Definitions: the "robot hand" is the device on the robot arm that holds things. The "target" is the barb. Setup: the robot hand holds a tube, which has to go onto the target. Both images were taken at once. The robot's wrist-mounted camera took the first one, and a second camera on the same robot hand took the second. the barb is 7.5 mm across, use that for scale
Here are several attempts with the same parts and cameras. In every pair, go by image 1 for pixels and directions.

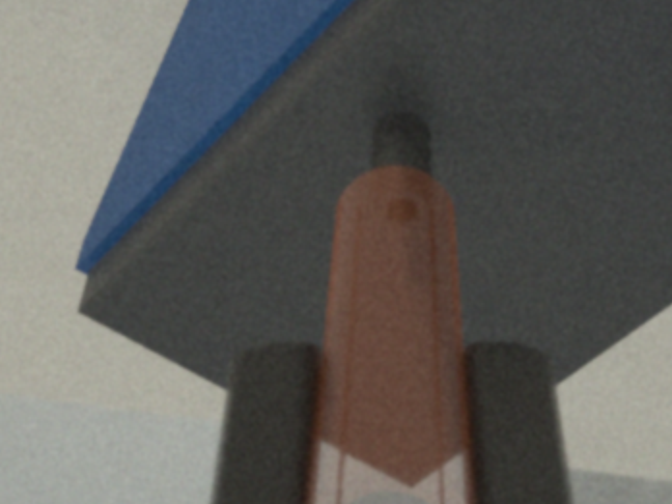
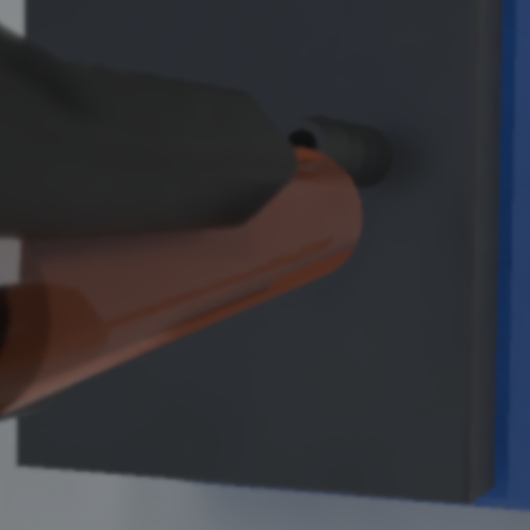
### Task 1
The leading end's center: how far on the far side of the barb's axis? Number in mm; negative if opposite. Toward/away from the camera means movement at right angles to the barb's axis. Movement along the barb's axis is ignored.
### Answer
-10

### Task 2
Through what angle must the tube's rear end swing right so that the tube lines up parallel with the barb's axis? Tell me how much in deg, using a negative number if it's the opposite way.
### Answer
1

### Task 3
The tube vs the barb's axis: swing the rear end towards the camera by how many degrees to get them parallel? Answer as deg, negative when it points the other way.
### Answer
-10

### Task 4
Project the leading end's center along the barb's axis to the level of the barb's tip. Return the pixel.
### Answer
[395, 142]

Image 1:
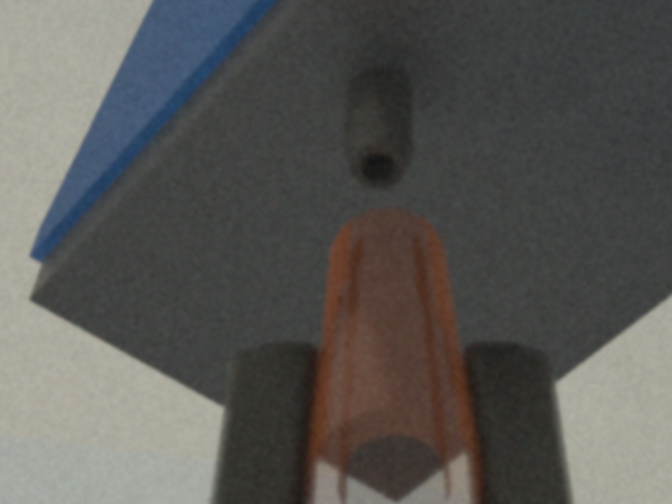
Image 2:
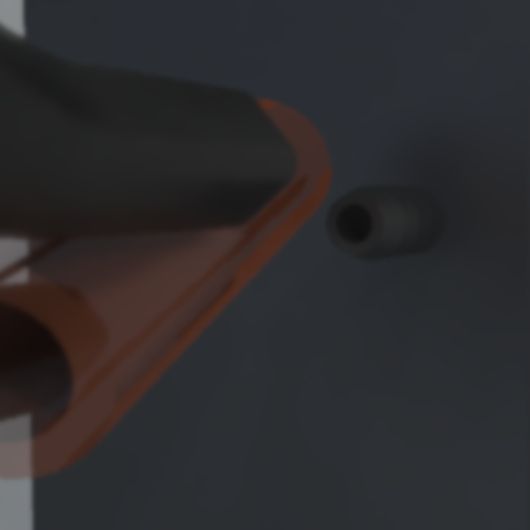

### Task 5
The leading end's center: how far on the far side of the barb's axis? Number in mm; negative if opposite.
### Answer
8

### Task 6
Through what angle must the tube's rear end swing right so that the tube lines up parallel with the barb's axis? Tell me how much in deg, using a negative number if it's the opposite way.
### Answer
-1

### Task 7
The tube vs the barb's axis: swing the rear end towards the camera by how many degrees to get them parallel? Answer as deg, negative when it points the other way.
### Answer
-20

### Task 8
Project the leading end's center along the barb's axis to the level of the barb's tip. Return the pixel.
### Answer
[387, 227]

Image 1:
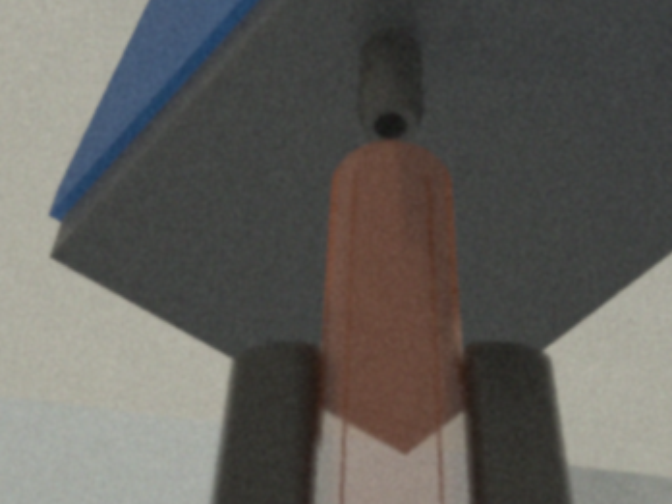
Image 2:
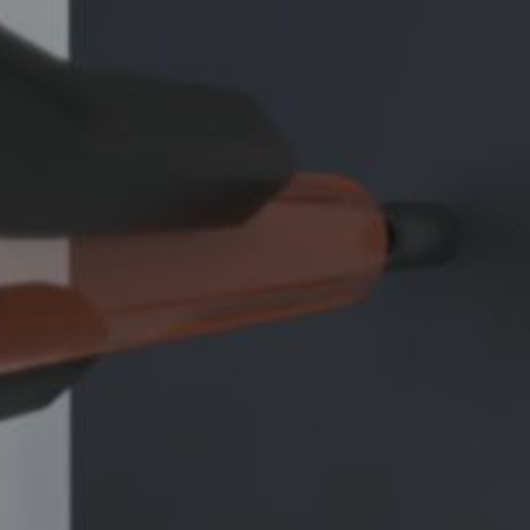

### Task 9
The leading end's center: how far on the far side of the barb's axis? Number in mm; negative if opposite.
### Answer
0

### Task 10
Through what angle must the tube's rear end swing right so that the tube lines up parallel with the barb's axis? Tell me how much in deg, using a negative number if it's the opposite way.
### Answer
0

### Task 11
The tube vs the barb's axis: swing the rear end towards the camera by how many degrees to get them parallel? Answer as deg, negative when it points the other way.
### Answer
0

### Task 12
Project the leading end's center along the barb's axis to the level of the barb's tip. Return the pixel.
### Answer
[391, 126]

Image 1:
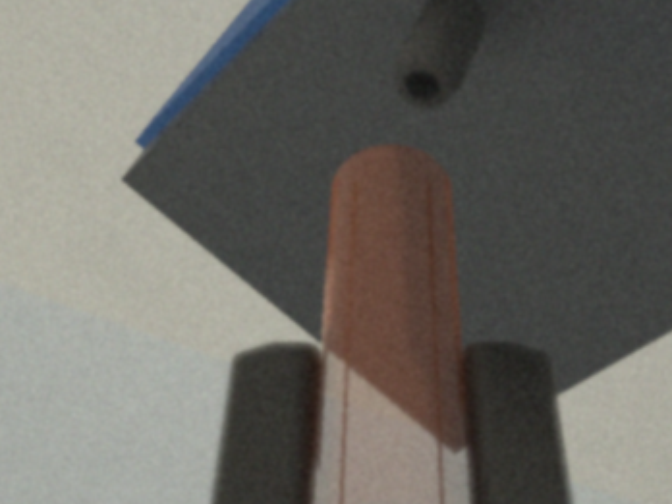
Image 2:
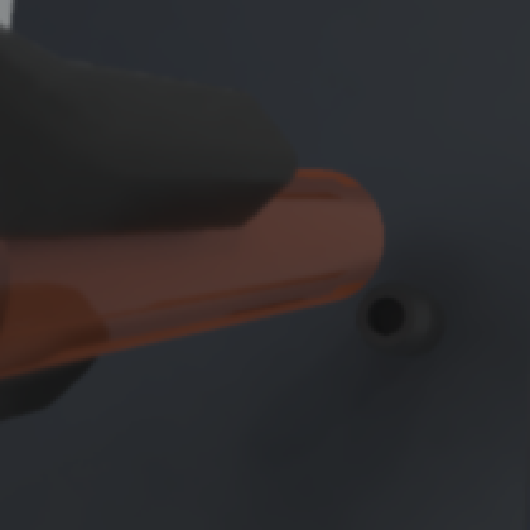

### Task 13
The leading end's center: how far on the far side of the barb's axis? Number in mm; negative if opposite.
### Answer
8

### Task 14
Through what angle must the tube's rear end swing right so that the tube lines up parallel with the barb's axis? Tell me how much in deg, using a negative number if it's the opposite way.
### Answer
-15

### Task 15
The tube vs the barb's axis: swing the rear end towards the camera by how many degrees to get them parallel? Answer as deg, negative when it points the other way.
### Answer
-6

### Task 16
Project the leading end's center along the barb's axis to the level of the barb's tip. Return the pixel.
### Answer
[411, 147]

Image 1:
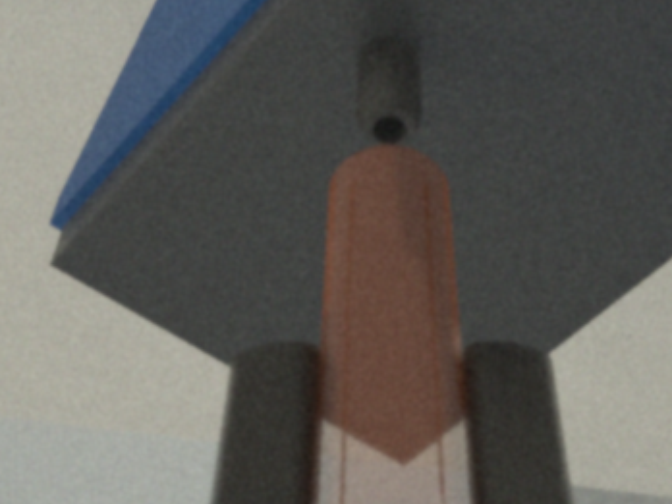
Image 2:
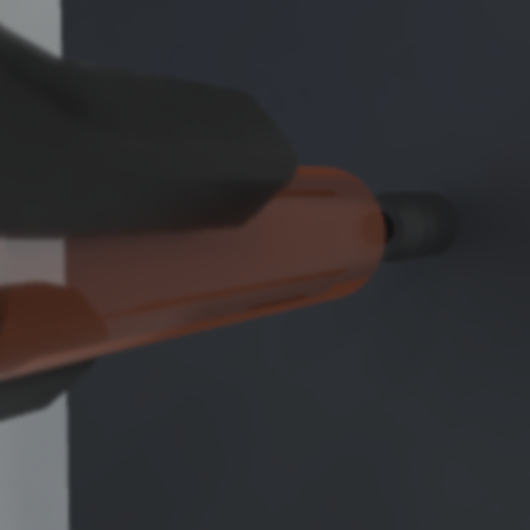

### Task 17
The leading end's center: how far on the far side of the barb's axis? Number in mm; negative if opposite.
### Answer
0

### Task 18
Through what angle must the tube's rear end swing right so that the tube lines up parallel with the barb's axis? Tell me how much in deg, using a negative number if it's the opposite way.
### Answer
0

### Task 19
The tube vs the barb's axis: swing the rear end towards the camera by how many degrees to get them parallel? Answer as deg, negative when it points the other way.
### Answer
0

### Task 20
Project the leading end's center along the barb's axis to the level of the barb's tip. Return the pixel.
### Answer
[389, 129]

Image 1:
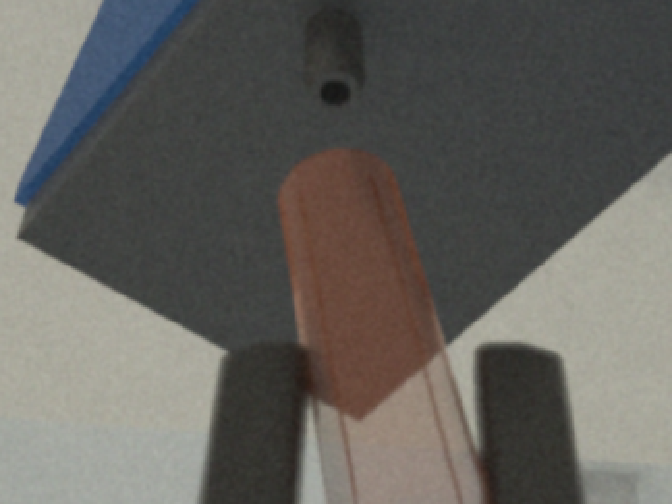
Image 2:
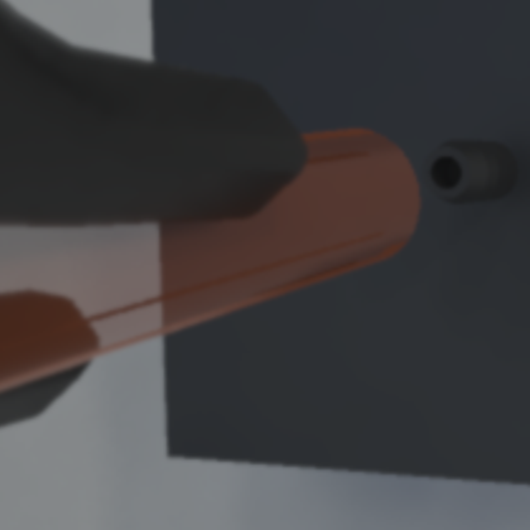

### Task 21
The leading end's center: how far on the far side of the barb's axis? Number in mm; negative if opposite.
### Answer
-2

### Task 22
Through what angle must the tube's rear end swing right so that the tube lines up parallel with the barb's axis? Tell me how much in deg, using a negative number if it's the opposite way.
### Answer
-7

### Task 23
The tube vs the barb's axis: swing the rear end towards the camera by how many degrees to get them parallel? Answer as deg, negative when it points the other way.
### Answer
0

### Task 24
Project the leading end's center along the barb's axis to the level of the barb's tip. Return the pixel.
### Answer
[335, 77]
